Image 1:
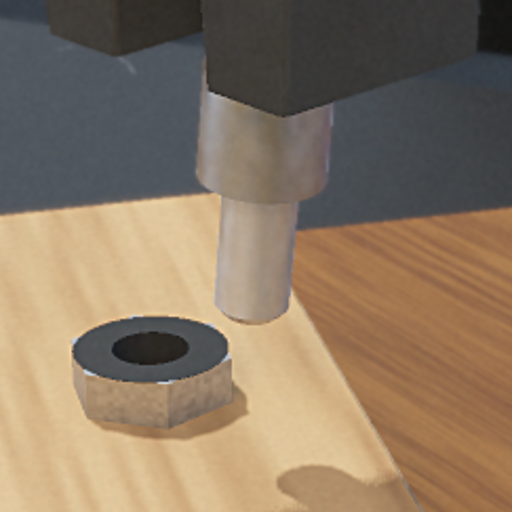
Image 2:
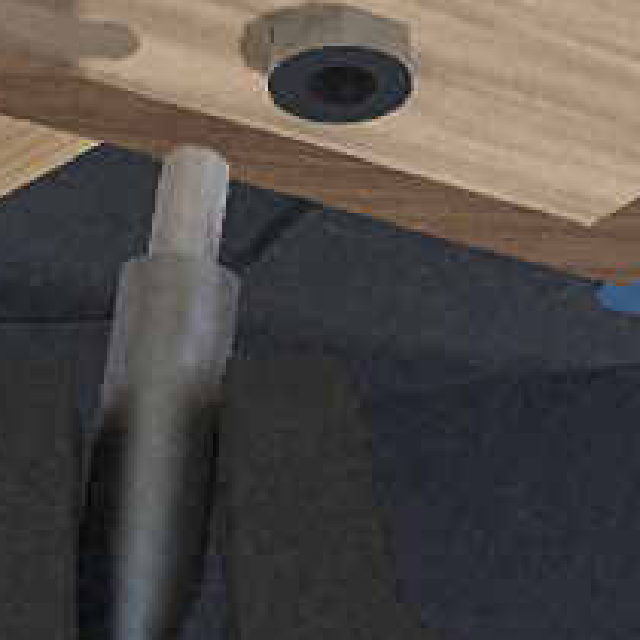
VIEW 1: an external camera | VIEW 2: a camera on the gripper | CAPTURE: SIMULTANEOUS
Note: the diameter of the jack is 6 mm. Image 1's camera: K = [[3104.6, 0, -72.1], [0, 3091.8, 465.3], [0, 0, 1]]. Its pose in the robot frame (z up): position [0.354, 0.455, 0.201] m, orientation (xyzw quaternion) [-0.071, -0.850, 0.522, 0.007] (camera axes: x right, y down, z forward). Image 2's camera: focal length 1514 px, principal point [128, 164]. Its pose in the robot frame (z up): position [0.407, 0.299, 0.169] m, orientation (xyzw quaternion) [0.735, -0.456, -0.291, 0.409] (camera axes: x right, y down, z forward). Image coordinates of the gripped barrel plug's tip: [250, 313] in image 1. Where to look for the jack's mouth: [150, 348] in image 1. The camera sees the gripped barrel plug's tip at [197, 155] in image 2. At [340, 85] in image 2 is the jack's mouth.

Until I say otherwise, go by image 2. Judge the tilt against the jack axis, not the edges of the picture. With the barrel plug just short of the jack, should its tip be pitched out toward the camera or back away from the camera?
Back away from the camera

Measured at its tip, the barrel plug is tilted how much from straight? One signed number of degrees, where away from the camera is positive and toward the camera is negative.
-1.8°

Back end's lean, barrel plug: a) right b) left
b

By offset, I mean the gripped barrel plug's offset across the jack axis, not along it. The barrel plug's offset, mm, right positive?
-11.7 mm

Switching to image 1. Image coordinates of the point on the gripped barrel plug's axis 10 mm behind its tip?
[260, 188]

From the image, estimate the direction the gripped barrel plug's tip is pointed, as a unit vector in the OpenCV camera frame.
[-0.02, 0.86, 0.50]

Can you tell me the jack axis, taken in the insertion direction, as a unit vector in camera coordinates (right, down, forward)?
[0.06, 0.89, 0.46]

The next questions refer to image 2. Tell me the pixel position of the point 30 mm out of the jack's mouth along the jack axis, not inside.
[346, 430]

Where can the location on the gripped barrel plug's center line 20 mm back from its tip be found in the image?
[165, 387]

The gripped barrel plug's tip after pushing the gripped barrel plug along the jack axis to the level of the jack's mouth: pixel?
[199, 85]

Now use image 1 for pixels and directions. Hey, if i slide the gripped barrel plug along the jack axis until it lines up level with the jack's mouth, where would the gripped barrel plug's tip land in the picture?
[252, 397]

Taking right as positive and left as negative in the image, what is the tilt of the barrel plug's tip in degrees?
-4.8°

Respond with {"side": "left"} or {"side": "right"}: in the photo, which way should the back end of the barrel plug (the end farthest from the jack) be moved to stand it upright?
{"side": "left"}
